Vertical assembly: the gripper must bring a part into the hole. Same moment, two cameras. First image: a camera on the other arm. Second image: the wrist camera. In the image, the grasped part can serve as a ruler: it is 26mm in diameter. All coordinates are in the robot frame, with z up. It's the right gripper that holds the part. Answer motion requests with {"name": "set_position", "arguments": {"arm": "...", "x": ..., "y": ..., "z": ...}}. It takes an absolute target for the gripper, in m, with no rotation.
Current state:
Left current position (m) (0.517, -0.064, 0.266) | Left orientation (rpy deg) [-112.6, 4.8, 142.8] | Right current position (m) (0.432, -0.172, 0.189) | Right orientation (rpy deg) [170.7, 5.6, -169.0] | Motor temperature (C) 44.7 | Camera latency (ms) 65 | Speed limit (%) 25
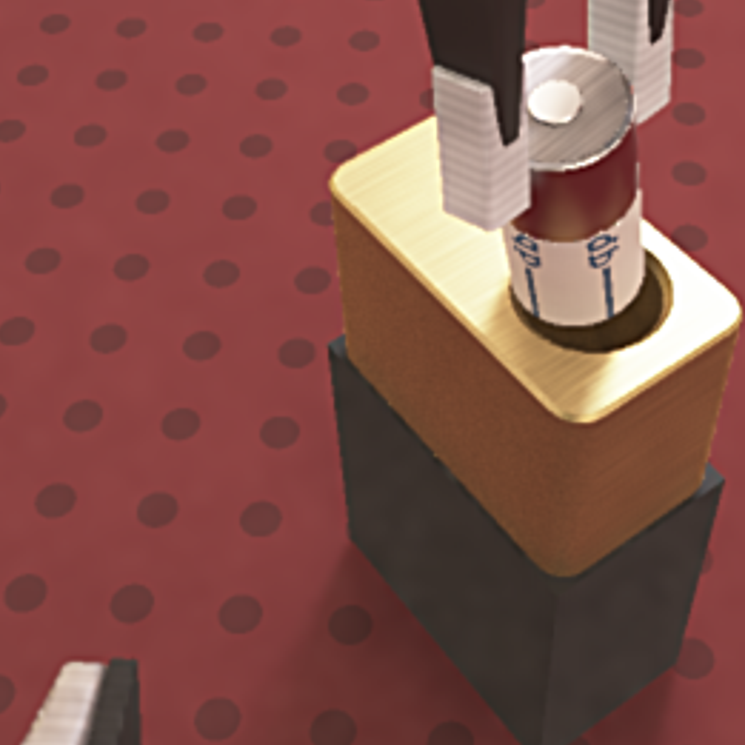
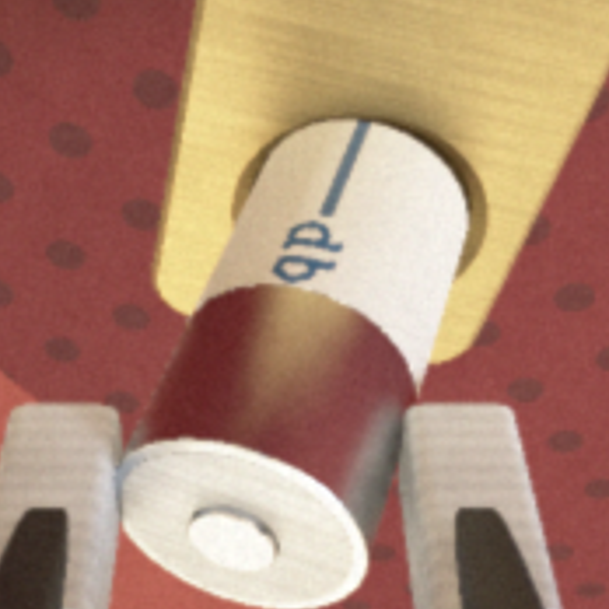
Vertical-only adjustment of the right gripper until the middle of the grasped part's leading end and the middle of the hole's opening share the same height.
{"name": "set_position", "arguments": {"arm": "right", "x": 0.432, "y": -0.172, "z": 0.186}}
